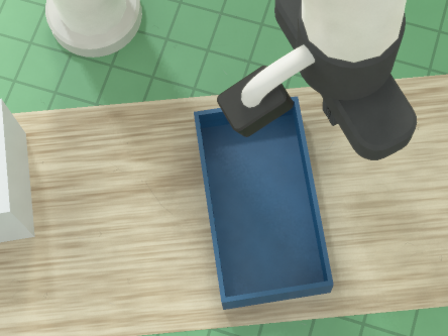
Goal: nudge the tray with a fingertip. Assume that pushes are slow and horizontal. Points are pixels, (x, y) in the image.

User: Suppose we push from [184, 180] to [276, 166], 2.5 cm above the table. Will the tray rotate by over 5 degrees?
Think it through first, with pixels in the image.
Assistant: In the image, it goes mostly right.
The center of mass is at [261, 203].
The push's line passes above the center of mass.
Pushing right, above the center of mass, turns it clockwise.
Answer: Yes.
